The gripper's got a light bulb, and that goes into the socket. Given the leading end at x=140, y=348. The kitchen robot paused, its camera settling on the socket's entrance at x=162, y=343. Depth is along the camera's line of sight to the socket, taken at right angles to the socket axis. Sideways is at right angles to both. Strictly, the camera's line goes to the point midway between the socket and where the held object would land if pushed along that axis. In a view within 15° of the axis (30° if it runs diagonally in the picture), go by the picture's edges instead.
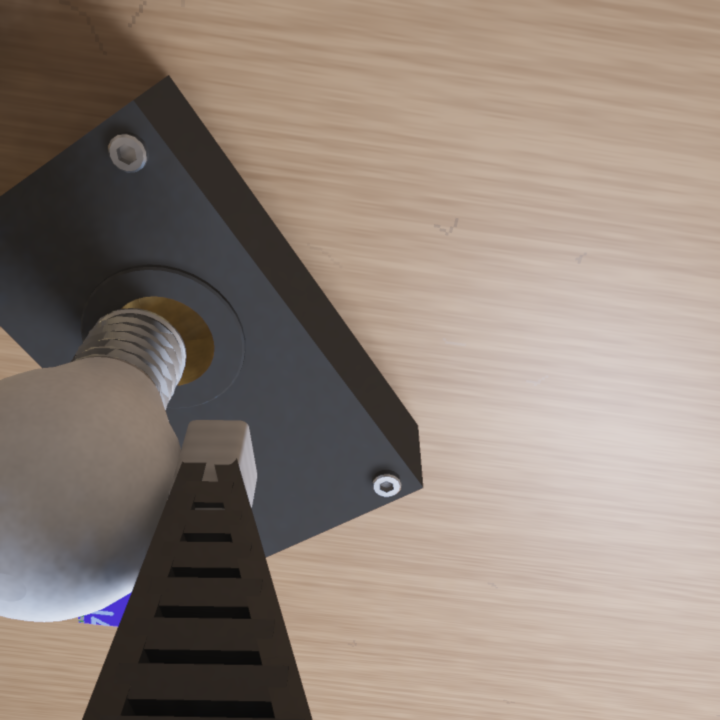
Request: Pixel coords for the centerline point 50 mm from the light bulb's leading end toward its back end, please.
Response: x=16, y=567
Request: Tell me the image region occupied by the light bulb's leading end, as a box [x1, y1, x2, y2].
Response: [96, 309, 183, 384]
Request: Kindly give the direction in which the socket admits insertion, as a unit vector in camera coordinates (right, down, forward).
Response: [0.02, -0.52, 0.85]
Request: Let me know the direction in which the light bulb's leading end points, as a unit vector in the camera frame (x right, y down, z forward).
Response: [0.02, -0.52, 0.85]
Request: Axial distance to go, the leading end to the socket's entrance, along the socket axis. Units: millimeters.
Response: 1.5 mm
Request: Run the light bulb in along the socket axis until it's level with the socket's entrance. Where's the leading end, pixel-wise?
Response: x=142, y=343
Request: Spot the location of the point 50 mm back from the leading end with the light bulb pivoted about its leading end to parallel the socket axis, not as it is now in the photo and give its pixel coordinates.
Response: x=16, y=567
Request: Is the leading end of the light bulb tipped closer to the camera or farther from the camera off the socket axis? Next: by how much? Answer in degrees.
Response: 0 deg
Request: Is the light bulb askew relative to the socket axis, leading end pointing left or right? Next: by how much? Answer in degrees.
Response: 0 deg
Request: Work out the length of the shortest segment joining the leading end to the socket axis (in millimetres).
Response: 3.6 mm
